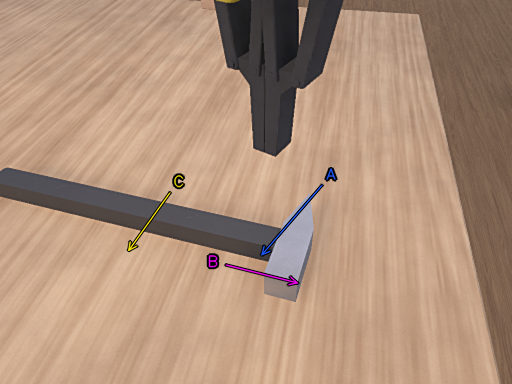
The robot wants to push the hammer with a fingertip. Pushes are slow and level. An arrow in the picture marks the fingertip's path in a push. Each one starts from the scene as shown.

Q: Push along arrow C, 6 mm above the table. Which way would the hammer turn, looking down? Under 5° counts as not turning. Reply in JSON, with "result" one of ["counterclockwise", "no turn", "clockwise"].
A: {"result": "counterclockwise"}

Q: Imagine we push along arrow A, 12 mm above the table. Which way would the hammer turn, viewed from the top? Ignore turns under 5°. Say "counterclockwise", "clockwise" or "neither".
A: clockwise

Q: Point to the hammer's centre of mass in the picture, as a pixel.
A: [264, 243]
